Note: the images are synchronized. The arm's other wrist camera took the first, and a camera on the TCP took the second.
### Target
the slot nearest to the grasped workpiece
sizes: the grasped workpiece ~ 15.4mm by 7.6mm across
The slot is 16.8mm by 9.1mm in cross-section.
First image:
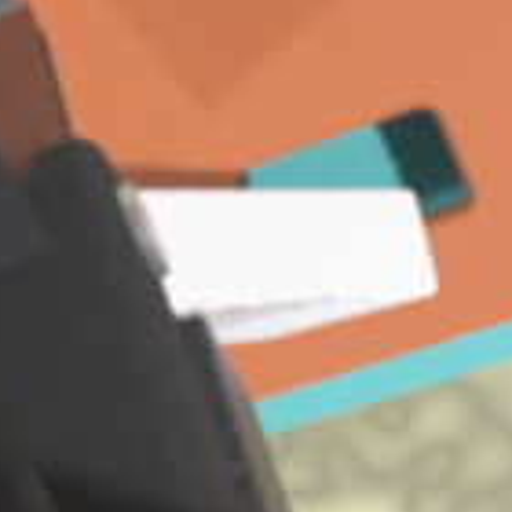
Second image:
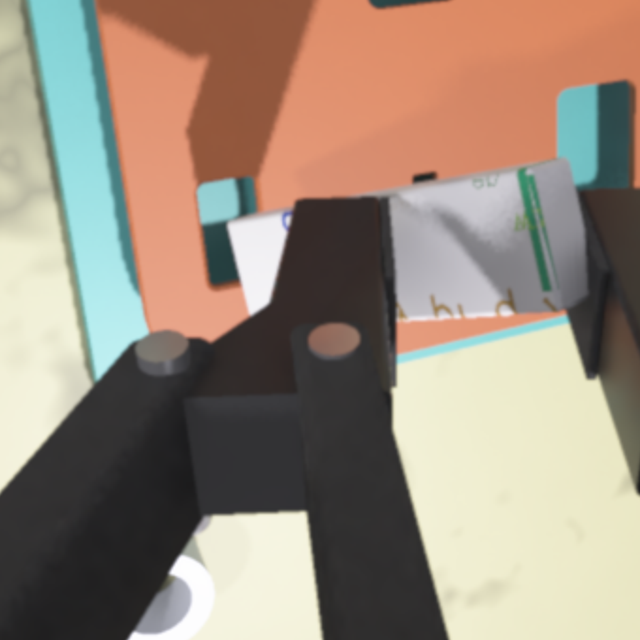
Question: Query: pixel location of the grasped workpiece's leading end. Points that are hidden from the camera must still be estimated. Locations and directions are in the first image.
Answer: (336, 266)
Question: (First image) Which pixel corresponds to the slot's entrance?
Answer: (351, 191)
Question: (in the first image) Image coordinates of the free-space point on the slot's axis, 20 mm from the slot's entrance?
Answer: (326, 288)
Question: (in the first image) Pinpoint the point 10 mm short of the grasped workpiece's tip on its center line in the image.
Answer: (260, 270)
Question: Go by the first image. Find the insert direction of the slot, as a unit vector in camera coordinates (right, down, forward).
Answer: [0.30, -0.34, 0.89]
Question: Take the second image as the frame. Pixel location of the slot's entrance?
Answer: (232, 233)
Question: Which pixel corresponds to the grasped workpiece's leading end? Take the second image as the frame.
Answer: (259, 269)
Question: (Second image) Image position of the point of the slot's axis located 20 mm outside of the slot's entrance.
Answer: (267, 277)
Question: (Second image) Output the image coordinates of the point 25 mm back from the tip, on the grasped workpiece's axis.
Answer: (384, 254)
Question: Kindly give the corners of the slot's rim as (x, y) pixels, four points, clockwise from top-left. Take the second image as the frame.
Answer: (196, 186), (255, 175), (267, 278), (210, 289)
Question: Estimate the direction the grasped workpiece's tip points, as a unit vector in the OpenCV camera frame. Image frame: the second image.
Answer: [-0.71, 0.10, 0.70]
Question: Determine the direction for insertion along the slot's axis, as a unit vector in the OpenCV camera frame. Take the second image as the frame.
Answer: [-0.37, -0.29, 0.88]
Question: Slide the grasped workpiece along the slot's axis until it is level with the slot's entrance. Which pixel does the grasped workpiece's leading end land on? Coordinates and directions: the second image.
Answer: (232, 235)
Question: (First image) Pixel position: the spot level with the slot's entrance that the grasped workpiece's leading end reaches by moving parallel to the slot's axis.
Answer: (354, 191)
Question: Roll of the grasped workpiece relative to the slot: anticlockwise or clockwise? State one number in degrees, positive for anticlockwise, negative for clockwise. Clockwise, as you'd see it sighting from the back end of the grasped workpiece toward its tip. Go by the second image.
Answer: 0
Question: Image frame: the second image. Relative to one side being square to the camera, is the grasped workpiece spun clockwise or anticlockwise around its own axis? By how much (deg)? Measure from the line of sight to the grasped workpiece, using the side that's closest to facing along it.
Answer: 9° anticlockwise
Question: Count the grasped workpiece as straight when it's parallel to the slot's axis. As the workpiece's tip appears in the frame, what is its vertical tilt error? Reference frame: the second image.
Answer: Tip tilted down
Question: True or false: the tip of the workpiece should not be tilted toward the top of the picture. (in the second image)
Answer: False
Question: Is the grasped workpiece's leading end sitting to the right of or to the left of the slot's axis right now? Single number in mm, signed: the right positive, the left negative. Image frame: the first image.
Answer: 0.3
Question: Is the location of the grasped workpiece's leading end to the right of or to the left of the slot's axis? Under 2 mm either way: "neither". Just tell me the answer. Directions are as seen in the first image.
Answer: neither
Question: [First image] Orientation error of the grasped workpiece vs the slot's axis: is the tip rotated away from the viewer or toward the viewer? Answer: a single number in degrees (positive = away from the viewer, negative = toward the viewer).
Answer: 13
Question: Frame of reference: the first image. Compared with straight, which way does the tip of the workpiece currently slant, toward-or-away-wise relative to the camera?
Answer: Away from the camera
